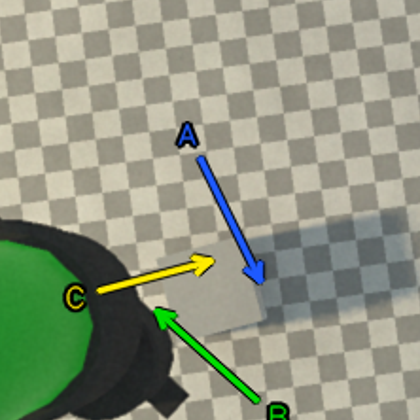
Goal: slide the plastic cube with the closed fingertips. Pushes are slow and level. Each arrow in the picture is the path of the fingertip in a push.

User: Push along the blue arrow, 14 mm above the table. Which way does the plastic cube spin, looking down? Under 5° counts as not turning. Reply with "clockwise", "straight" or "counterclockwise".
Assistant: clockwise
